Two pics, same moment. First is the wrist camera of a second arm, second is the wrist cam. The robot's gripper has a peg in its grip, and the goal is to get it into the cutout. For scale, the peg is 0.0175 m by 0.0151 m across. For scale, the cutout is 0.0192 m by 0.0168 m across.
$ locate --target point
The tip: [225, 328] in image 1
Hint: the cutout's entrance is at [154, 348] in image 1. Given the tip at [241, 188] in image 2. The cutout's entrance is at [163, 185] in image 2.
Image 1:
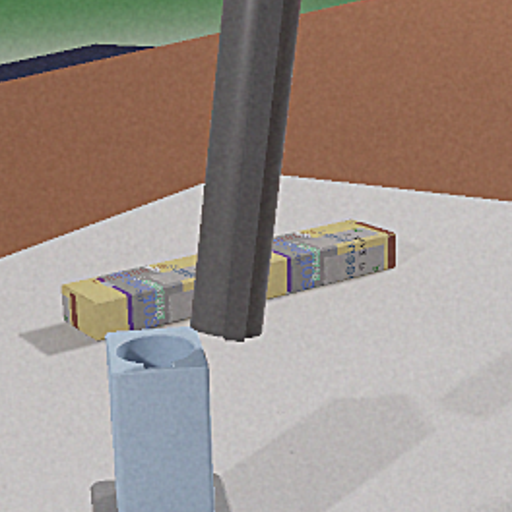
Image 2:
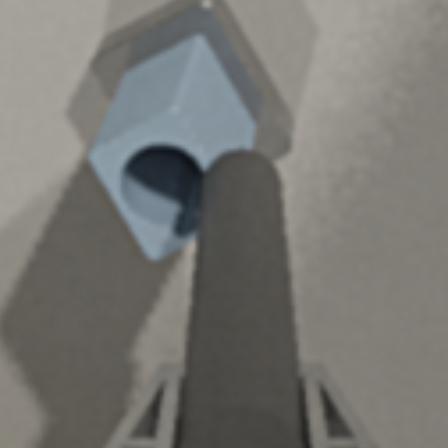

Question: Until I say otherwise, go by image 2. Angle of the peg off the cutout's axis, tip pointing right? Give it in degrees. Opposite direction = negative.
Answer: -3
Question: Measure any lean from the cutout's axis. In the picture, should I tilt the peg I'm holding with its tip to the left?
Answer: No
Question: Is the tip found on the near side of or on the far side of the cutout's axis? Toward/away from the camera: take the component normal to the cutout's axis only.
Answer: Near side
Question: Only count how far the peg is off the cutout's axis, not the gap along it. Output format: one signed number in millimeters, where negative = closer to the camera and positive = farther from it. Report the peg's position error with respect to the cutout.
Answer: -6
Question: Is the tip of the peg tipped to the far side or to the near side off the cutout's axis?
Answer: Far side
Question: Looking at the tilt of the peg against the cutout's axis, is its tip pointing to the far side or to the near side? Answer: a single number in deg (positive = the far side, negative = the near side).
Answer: 10
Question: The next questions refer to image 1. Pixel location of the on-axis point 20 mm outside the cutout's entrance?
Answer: [149, 260]
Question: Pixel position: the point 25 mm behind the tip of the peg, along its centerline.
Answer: [238, 211]
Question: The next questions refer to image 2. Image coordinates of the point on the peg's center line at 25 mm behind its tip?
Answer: [241, 235]
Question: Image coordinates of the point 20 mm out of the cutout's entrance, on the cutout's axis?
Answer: [146, 237]
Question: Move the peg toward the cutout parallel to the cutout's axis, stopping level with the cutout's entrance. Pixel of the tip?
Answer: [244, 175]
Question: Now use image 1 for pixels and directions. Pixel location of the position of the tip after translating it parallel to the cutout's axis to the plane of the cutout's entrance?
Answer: [226, 352]
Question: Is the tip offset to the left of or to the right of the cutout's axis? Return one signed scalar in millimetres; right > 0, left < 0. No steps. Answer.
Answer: 15
